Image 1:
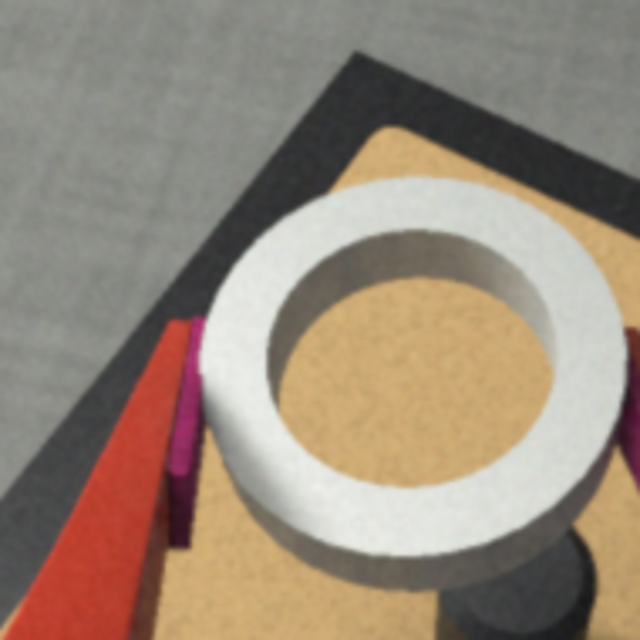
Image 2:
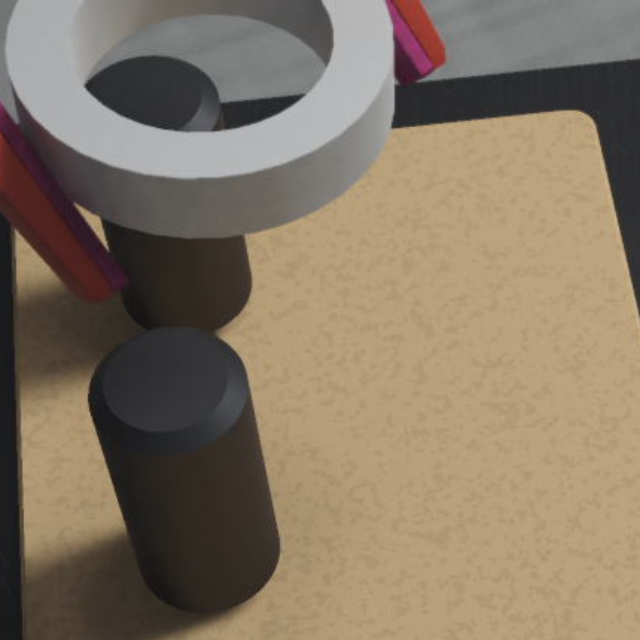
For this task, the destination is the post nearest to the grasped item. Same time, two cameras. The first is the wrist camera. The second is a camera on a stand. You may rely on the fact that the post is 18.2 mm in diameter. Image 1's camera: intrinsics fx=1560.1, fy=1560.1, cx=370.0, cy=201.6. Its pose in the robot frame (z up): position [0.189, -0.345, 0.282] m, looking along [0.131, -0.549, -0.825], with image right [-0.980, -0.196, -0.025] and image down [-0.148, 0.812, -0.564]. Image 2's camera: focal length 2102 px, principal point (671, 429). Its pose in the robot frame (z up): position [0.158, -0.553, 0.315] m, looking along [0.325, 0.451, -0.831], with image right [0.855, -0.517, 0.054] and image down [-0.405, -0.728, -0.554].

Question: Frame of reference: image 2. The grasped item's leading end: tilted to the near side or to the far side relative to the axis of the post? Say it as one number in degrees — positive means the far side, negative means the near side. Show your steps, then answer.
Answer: Leading end at (209, 101)
10 mm back along its center line: (201, 27)
If it were straight, that would be at (195, 31)
The difference has a component of 2.5 px to the far side
At about 7.53 px/mm, that's 2.5 / 7.53 = 0.3 mm
Its upper end leans asin(0.3 / 10) = 2° that way, so its leading end points to the near side
So: -2
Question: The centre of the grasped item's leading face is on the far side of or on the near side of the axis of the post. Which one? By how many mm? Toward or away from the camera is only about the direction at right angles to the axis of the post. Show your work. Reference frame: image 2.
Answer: Image 2: leading end at (209, 101), post at (165, 380)
Image 1: leading end at (416, 397), post at (518, 570)
Let g be the gap along the axis, d the offset away from image 2's camera, and s the offset to the right in image 2
s ≈ 10.7 mm
In image 2 it looks 26.2 mm out along the axis: 0.59 g + 0.81 d - 0.03 s = 26.2
In image 1 it looks 13.7 mm out along the axis: 0.36 g - 0.9 d + 0.24 s = 13.7
Solving: g = 40.0 mm, d = 3.6 mm
So: far side, 3.6 mm
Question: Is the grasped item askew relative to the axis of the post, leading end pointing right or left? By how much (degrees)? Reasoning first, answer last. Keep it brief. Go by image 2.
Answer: Leading end at (209, 101)
10 mm back along its center line: (201, 27)
If it were straight, that would be at (195, 31)
The difference has a component of 5.7 px right
At about 10.5 px/mm, that's 5.7 / 10.5 = 0.5 mm
Its upper end leans asin(0.5 / 10) = 3° that way, so its leading end points left
So: left, 3°
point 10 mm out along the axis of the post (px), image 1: (523, 536)
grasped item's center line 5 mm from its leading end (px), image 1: (413, 371)
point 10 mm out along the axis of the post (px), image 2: (152, 328)
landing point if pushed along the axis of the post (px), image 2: (253, 335)
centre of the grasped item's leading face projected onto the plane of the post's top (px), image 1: (416, 560)
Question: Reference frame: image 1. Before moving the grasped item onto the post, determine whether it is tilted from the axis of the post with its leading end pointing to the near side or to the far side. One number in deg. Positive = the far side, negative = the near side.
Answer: 1
